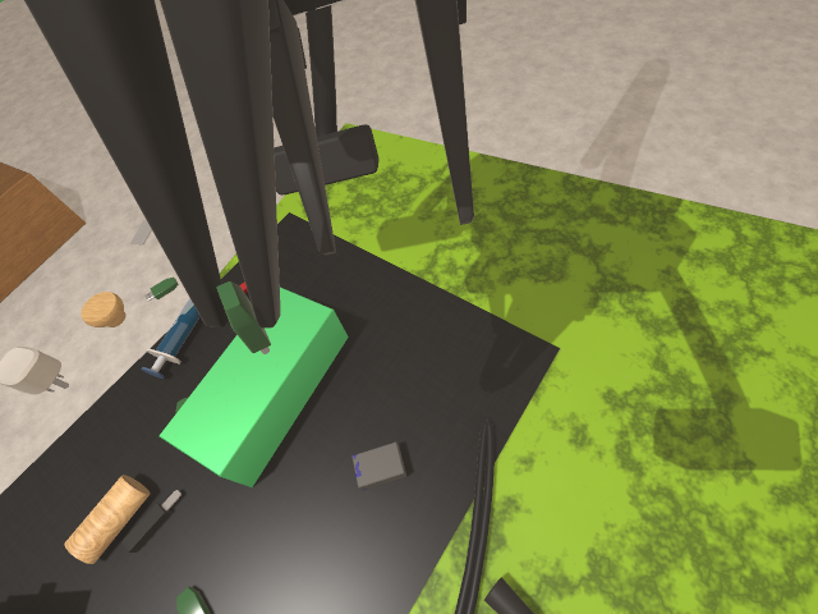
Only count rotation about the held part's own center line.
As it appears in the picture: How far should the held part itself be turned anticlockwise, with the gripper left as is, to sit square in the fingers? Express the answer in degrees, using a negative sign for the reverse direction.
-30
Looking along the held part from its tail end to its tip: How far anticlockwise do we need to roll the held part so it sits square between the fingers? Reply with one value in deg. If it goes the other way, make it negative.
-30
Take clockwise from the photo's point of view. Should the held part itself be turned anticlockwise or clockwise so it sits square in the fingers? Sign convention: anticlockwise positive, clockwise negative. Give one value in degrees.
-30
